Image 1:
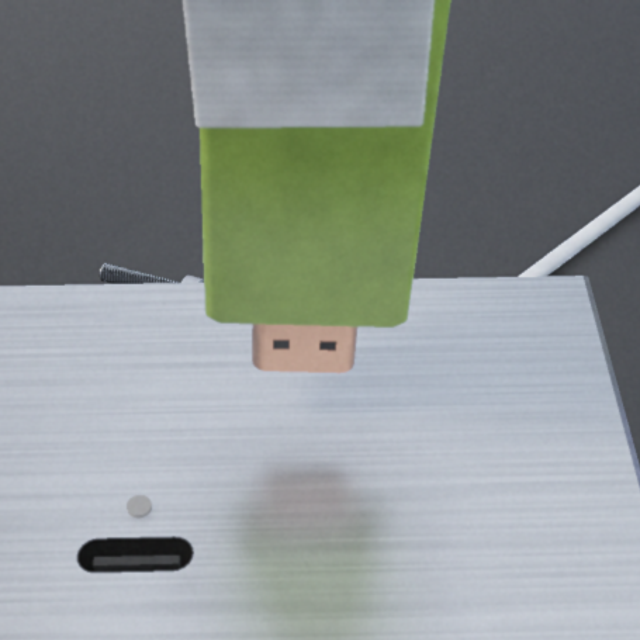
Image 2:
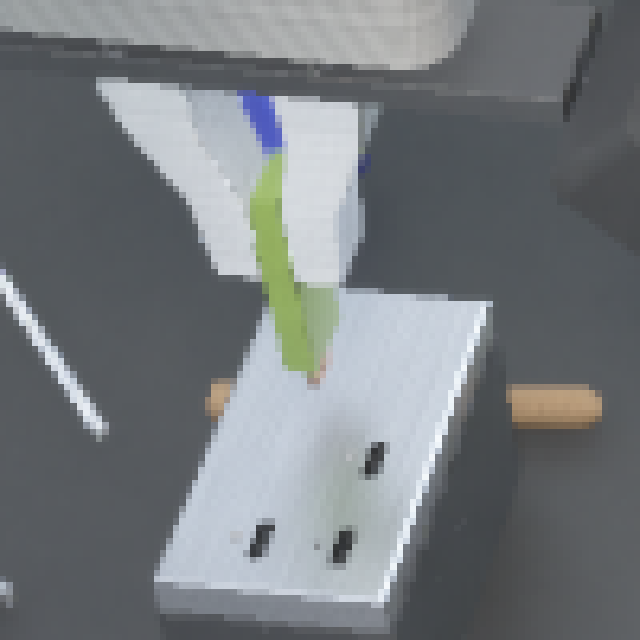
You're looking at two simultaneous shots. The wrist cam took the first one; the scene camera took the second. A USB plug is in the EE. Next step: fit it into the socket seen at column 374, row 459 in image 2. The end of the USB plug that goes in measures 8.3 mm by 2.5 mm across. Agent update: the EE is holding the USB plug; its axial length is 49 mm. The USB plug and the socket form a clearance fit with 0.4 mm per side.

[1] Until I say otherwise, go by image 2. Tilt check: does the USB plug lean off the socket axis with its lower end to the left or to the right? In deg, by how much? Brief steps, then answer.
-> Lower end at (319, 372)
30 mm back along its center line: (292, 254)
If it were straight, that would be at (294, 259)
The difference has a component of 0.4 px to the left
At about 5.79 px/mm, that's 0.4 / 5.79 = 0.1 mm
Its tail end leans asin(0.1 / 30) = 0° that way
So: 0°

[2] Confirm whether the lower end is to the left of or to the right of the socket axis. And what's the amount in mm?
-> 6.2 mm left

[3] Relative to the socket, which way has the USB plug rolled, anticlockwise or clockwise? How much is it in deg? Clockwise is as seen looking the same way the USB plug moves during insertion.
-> 1° clockwise

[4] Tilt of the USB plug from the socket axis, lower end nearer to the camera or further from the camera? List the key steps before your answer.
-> If it were straight, the USB plug would be seen about 43° from end-on
It's seen about 46° from end-on
Its tail end leans 46 - 43 = 3° further from the camera, so its lower end points nearer to the camera
So: nearer

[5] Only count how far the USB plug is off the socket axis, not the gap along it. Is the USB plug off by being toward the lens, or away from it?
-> Away from the lens, 17.7 mm.

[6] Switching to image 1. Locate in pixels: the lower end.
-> (303, 363)

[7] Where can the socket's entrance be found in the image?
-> (135, 554)

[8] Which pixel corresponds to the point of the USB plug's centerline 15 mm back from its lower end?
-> (310, 218)

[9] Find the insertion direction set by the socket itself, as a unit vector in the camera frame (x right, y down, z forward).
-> [0.00, 0.70, 0.72]

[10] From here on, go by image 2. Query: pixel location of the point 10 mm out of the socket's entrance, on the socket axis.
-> (367, 423)

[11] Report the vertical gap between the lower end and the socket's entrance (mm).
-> 7.2

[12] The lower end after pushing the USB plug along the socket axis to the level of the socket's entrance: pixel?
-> (325, 397)

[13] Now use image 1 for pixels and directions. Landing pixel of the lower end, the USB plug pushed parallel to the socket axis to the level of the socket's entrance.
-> (303, 420)

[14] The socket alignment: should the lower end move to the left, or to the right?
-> left

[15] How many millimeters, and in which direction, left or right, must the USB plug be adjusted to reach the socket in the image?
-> 14.5 mm, left
